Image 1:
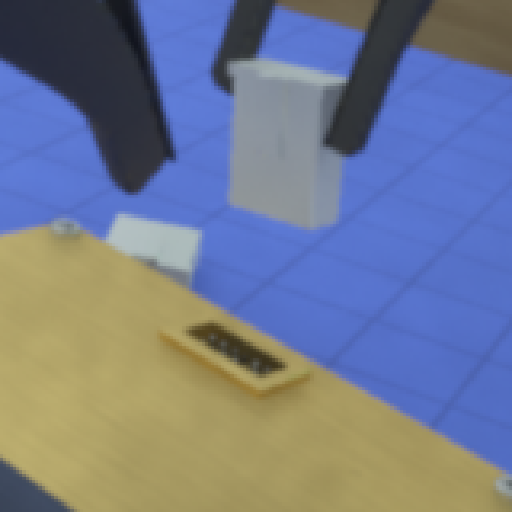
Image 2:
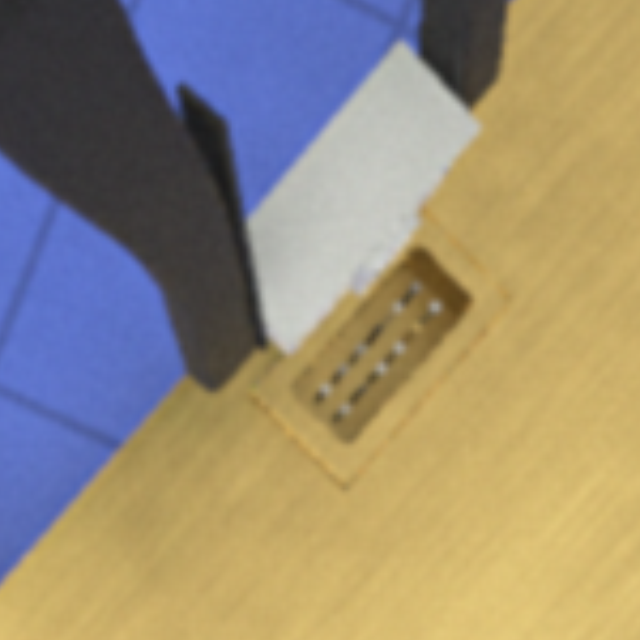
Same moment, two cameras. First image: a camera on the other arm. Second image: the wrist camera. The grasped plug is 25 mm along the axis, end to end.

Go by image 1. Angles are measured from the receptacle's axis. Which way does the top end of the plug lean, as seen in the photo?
Left
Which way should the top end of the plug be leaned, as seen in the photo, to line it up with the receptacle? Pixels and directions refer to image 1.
Right
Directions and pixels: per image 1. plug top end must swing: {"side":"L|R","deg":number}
{"side":"R","deg":7}
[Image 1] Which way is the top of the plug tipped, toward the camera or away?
away
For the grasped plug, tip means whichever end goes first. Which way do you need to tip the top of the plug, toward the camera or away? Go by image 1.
toward
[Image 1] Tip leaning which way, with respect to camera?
Toward the camera.
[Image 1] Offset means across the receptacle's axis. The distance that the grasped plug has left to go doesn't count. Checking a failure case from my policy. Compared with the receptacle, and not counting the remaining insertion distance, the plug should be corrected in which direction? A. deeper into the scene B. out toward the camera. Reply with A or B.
B
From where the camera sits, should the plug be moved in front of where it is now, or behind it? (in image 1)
in front
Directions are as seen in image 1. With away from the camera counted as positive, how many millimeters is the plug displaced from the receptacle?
9.2 mm
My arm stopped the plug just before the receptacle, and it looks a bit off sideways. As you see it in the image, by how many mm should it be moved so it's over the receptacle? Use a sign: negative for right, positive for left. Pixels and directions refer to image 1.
+4.3 mm
